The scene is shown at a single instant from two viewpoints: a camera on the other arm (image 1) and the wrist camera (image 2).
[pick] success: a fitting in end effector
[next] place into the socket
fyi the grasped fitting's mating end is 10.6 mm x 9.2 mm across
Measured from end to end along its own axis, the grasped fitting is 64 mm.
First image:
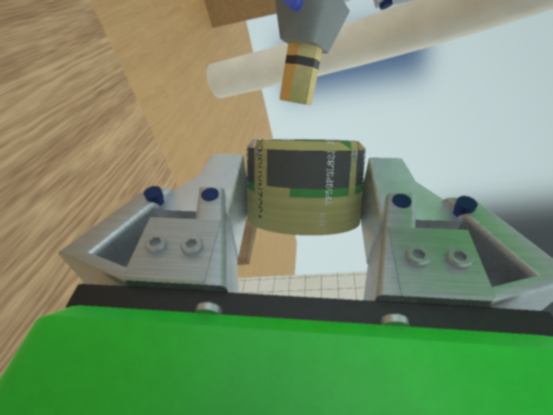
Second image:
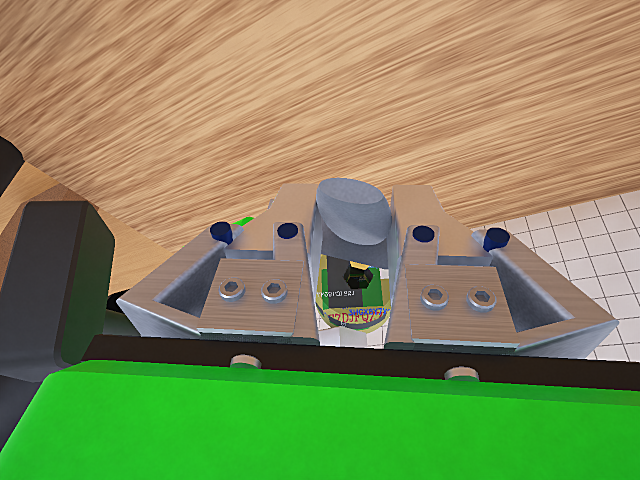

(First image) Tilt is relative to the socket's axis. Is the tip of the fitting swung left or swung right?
It's swung left.

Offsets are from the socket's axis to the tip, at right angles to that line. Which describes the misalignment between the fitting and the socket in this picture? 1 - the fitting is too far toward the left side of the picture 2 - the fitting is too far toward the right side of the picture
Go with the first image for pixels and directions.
1

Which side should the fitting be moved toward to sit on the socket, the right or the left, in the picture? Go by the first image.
right

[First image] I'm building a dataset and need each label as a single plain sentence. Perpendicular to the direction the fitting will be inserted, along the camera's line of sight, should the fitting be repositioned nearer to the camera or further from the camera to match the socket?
It should be repositioned nearer to the camera.

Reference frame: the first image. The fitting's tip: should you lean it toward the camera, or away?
toward

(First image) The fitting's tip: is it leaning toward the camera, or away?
away
